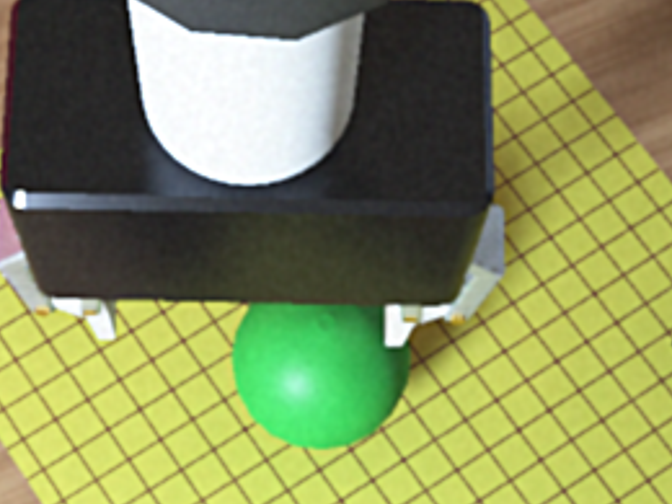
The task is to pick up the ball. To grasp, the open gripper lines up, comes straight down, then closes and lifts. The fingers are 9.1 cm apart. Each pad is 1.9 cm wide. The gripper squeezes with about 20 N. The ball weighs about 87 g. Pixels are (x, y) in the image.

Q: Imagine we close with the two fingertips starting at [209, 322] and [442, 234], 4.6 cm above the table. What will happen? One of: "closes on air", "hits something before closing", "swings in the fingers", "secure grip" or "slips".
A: slips
